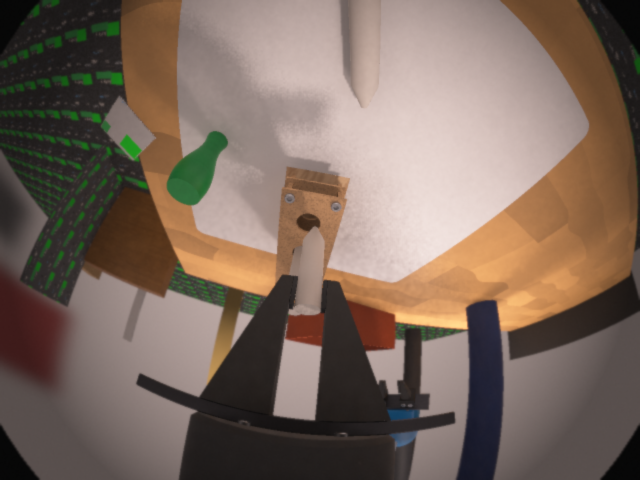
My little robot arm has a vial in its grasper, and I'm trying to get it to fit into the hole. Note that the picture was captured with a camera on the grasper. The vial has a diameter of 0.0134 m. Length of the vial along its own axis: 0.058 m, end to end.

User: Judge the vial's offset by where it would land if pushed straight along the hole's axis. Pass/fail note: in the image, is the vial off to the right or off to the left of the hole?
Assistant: Off to the right
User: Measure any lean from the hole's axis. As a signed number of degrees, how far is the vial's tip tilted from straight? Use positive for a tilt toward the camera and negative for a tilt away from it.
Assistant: +5°
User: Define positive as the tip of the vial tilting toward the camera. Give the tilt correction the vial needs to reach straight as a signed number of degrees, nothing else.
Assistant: -5
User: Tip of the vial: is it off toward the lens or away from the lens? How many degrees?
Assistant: Toward the lens, 5°
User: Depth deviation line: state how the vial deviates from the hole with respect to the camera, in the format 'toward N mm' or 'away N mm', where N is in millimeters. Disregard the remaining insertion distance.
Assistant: away 2.9 mm
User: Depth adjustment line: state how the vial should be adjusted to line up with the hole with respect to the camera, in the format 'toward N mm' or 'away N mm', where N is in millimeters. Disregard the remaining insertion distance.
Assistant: toward 2.9 mm
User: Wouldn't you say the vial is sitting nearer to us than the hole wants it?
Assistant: No
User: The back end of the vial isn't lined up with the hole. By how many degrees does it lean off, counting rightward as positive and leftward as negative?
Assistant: +2°
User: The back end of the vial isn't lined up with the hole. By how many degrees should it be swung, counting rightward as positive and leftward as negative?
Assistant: -2°
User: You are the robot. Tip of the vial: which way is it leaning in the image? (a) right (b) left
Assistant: b
